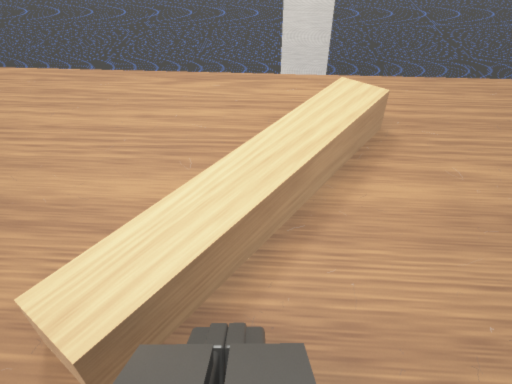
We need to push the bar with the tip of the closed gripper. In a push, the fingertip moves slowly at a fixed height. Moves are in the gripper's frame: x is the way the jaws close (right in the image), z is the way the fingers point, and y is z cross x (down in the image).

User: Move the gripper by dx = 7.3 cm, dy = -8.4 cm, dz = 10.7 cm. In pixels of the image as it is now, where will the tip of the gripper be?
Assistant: (349, 143)

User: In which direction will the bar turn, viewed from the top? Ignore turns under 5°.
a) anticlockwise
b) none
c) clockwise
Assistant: b

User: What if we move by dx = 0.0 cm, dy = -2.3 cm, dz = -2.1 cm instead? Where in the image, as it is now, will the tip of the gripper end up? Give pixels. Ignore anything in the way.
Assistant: (223, 299)

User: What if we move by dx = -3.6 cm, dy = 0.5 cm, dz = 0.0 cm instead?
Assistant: (132, 356)

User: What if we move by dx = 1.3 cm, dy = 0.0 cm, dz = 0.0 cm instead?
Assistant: (262, 342)
